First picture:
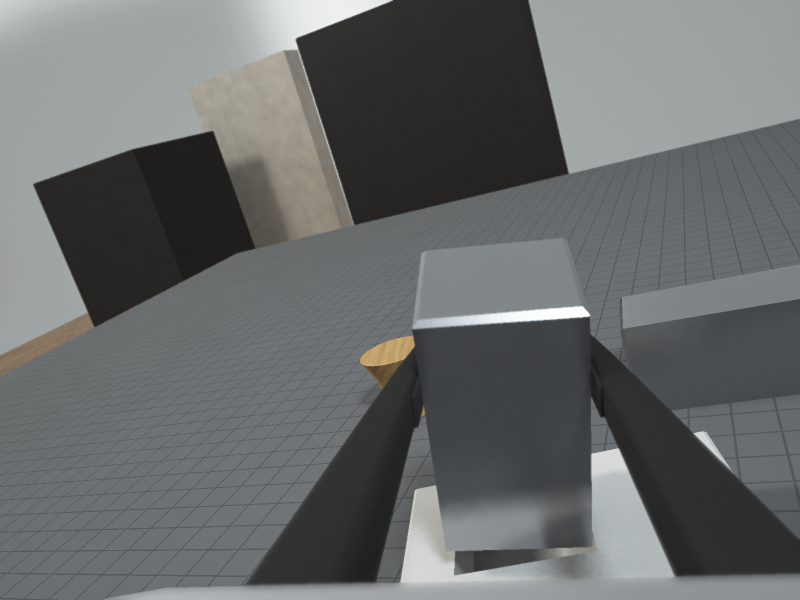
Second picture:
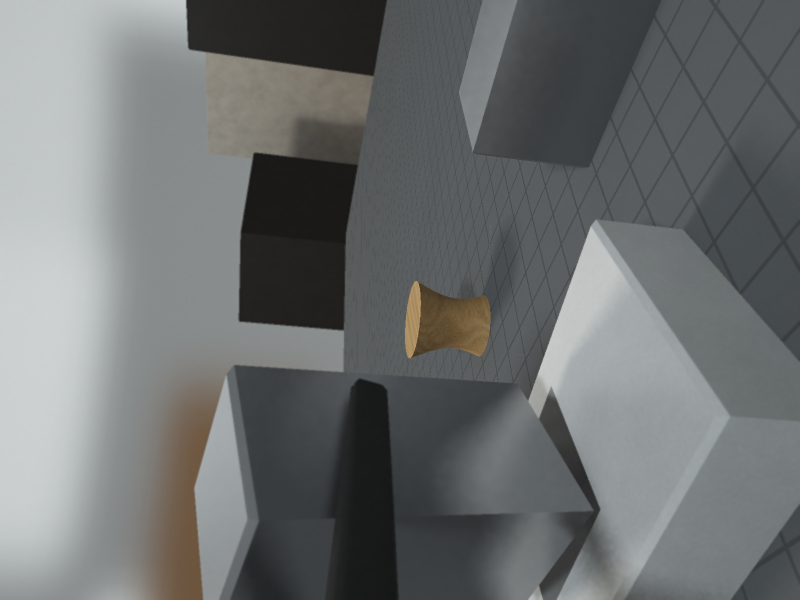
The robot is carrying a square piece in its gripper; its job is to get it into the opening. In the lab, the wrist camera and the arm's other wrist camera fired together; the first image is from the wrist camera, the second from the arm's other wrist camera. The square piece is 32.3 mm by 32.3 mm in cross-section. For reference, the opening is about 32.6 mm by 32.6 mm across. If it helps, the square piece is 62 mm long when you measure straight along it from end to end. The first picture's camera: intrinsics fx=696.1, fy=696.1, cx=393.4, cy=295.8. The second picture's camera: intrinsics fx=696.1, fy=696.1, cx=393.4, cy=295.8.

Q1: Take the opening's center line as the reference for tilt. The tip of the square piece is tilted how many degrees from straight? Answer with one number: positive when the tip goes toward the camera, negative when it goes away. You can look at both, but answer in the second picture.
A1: -16°
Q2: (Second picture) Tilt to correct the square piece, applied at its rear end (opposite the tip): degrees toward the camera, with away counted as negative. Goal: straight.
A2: -16°
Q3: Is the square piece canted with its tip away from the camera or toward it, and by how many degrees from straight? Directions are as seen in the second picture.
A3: Tip away from the camera, 16°
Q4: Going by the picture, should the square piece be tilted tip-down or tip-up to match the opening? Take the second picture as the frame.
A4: tip-down
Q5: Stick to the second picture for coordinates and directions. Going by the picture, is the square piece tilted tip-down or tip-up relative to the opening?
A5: tip-up
